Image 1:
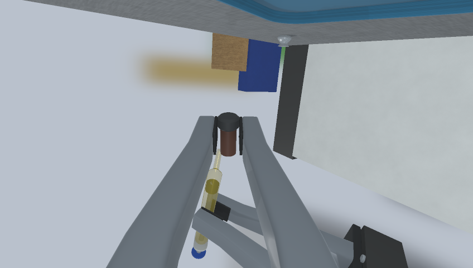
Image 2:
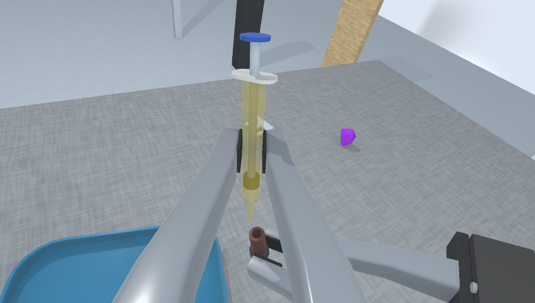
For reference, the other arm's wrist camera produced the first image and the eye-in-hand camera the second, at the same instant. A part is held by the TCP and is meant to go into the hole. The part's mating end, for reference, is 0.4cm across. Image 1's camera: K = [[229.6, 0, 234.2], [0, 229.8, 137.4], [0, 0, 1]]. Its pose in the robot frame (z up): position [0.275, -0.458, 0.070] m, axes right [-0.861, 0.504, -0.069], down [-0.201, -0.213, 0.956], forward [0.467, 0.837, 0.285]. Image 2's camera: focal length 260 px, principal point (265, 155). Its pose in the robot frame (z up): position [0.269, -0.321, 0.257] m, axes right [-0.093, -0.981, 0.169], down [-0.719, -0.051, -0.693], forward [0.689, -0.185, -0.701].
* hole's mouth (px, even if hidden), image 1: (228, 152)
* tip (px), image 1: (219, 150)
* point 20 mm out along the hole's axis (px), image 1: (228, 178)
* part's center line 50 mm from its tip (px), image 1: (207, 207)
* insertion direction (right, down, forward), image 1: [0.02, -0.87, -0.50]
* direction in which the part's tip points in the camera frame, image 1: [0.20, -0.87, -0.46]
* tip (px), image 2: (250, 219)
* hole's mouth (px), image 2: (256, 233)
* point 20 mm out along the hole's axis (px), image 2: (253, 213)
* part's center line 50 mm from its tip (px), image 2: (252, 148)
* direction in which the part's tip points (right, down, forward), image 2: [-0.05, 0.83, 0.55]
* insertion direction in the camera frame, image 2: [0.06, 0.74, 0.67]
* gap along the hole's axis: 3 mm
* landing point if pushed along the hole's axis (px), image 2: (250, 222)
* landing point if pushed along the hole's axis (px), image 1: (219, 146)

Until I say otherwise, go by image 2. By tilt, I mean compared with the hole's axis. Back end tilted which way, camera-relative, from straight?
Away from the camera.

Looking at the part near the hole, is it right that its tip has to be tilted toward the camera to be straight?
No

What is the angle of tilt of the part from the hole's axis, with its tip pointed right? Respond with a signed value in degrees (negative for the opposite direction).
-7.7

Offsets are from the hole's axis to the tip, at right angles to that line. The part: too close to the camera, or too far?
Too far

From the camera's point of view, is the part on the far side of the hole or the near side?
The far side

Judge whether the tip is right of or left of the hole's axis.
left

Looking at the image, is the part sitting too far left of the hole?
Yes

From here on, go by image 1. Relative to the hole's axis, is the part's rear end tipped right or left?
left

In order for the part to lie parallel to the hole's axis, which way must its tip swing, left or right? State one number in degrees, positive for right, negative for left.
-10.7
